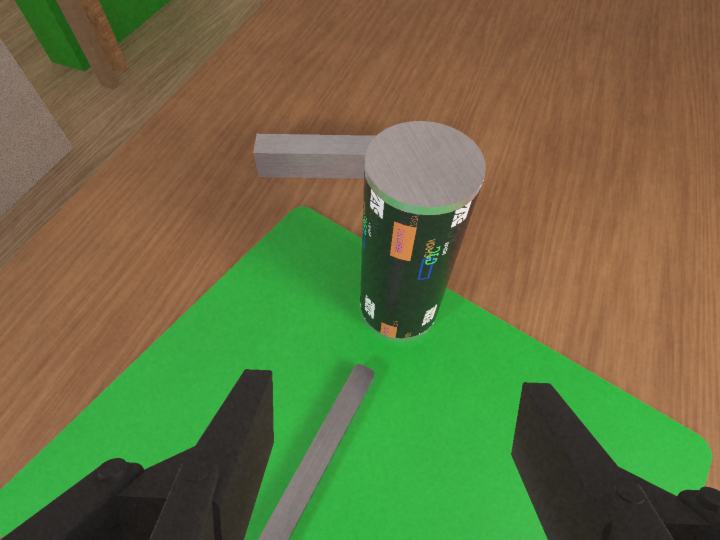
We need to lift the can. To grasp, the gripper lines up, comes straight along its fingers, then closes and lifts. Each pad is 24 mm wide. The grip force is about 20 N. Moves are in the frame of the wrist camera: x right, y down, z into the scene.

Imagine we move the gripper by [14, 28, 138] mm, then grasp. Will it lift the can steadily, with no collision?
No

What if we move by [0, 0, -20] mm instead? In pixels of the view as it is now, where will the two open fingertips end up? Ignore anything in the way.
[256, 434] and [546, 448]

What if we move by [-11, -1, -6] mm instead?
[227, 412] and [482, 425]

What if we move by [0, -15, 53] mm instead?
[298, 329] and [470, 337]

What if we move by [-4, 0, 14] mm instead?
[267, 393] and [485, 403]

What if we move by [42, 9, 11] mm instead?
[419, 427] and [644, 438]

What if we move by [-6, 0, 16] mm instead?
[262, 393] and [478, 403]

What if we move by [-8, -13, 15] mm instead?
[257, 351] and [474, 361]

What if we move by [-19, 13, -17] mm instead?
[180, 483] and [460, 497]
